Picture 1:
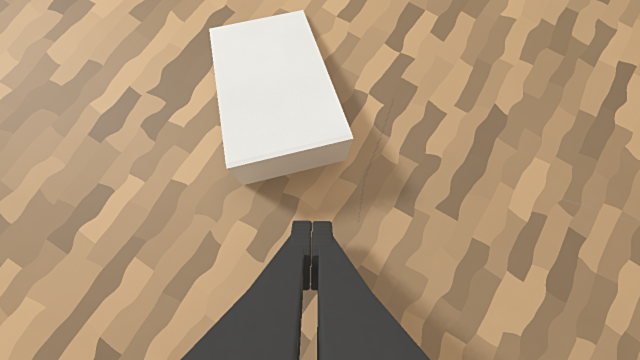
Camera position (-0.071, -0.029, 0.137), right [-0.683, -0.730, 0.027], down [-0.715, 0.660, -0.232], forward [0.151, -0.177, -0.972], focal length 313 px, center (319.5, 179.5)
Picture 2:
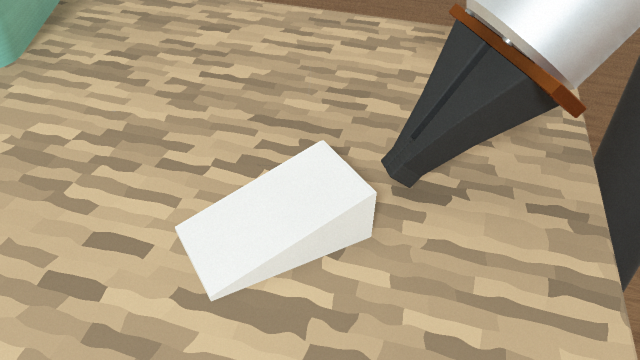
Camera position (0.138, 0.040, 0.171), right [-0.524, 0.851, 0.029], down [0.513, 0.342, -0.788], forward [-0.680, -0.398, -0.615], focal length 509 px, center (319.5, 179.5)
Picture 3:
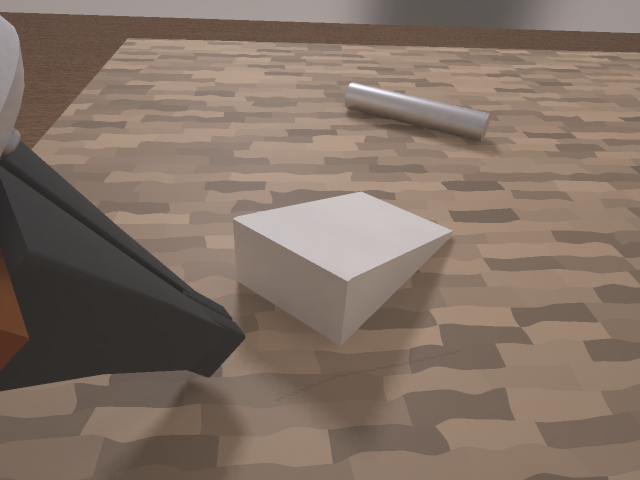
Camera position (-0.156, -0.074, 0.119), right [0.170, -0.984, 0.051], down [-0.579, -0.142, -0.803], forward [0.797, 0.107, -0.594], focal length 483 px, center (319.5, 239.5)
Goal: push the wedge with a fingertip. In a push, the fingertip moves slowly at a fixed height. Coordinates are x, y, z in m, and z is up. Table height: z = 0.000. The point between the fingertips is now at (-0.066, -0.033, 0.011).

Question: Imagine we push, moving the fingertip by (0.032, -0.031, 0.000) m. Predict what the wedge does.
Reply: It slides, and turns counterclockwise by about 10° (seen from above).

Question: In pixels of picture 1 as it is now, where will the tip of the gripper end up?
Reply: (315, 131)

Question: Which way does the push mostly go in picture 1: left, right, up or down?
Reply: up

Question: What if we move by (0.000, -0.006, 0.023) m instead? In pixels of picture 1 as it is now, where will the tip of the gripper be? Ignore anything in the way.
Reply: (326, 219)
